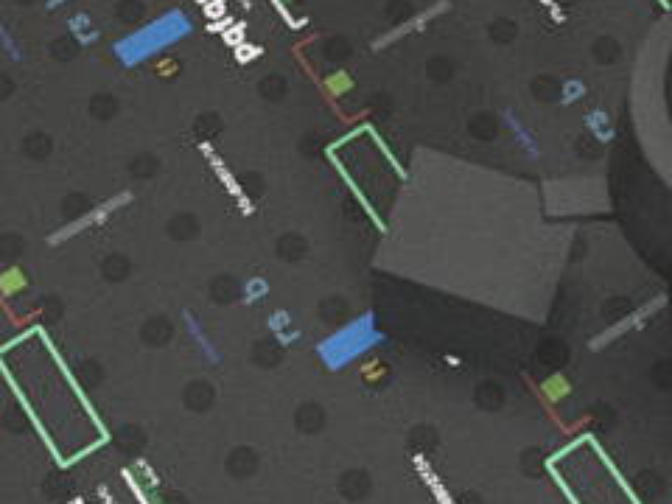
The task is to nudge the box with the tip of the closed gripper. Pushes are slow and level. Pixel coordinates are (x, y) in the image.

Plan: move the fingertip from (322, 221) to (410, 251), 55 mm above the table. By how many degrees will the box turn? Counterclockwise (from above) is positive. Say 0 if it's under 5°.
0
